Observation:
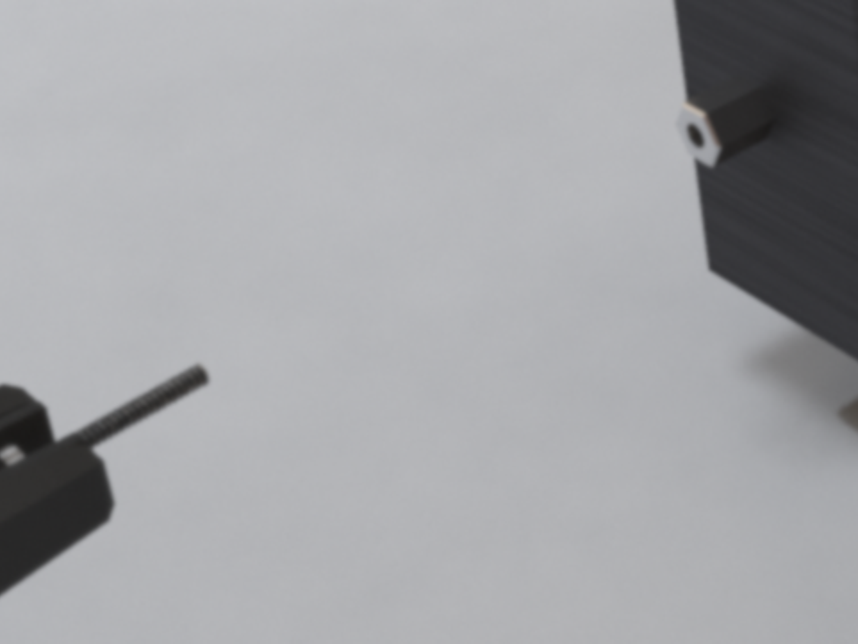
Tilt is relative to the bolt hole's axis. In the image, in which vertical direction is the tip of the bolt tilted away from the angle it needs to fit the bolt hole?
Up
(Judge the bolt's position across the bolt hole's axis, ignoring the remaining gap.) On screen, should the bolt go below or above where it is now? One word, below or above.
below
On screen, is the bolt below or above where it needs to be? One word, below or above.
above
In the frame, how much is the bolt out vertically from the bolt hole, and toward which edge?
2 mm, toward the top edge
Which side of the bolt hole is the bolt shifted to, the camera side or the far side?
The camera side, 1 mm.
